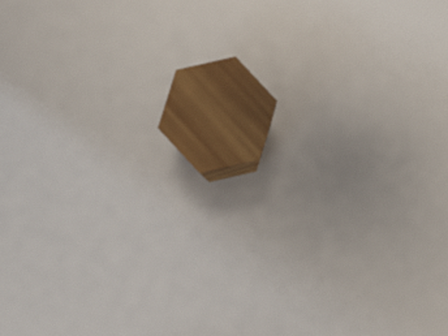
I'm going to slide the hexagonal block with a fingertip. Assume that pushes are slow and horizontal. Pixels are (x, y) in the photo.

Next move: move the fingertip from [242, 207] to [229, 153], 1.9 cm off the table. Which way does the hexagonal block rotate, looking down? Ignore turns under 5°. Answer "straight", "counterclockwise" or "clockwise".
straight
